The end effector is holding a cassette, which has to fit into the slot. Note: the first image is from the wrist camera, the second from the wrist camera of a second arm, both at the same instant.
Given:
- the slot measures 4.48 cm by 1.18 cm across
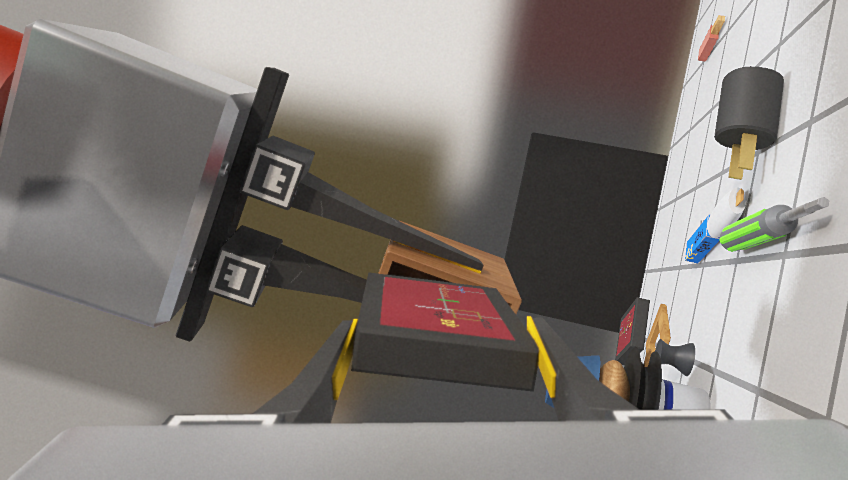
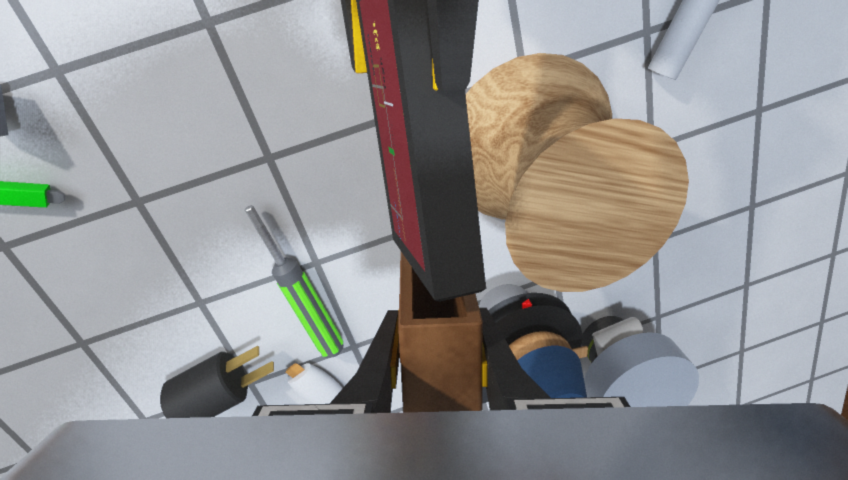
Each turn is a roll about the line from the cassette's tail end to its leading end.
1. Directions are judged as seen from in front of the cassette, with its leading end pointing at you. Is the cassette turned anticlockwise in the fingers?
yes

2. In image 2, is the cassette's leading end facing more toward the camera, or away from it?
away

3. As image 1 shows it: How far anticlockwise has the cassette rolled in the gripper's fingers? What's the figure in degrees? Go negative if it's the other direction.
-9
